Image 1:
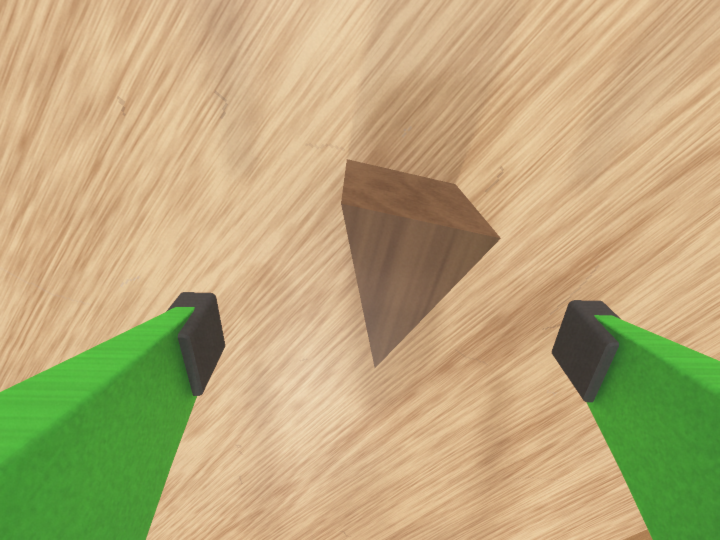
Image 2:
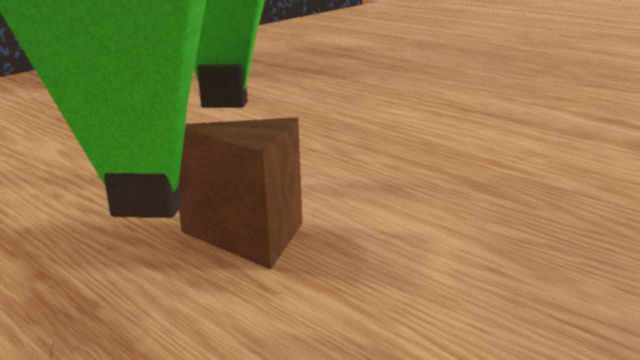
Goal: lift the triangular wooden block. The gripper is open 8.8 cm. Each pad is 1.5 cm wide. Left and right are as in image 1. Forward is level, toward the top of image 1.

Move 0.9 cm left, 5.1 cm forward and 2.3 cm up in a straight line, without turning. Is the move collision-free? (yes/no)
yes
